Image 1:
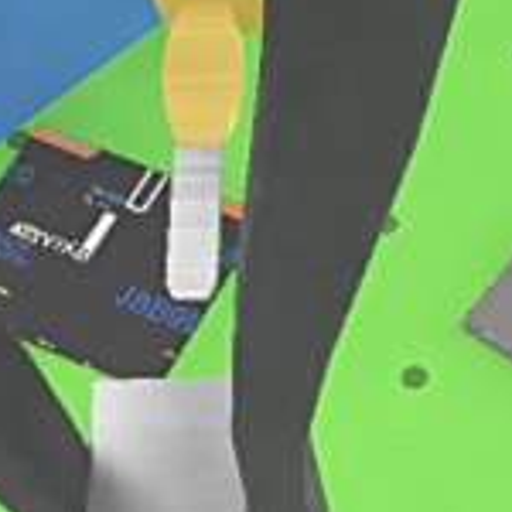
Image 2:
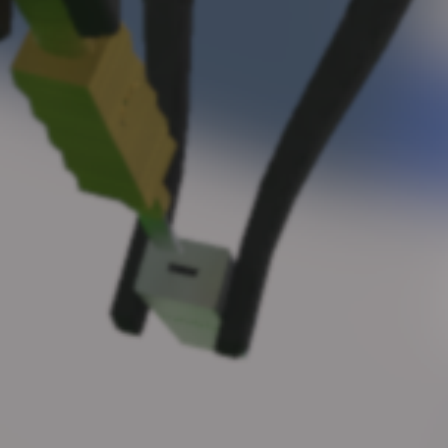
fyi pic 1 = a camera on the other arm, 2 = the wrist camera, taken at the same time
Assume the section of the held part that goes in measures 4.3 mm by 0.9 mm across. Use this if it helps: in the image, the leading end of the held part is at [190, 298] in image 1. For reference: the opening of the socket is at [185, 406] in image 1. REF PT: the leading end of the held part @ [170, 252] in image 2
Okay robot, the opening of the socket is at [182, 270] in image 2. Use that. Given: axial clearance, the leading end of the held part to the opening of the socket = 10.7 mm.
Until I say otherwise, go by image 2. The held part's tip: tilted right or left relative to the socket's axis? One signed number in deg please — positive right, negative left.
+1
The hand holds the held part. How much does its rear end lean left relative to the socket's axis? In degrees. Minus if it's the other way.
+1
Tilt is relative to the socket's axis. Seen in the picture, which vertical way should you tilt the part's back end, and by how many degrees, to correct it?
Down, 6°
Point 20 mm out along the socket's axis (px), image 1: [193, 211]
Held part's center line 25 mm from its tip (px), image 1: [205, 55]
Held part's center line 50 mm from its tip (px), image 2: [93, 100]
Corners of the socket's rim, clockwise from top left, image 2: [169, 262], [198, 268], [196, 277], [166, 271]
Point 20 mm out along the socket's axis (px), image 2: [160, 236]
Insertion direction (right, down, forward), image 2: [0.05, 0.42, 0.91]
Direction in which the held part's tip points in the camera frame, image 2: [0.07, 0.51, 0.85]
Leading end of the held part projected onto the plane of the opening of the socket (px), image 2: [182, 269]
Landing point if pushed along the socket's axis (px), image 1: [186, 405]
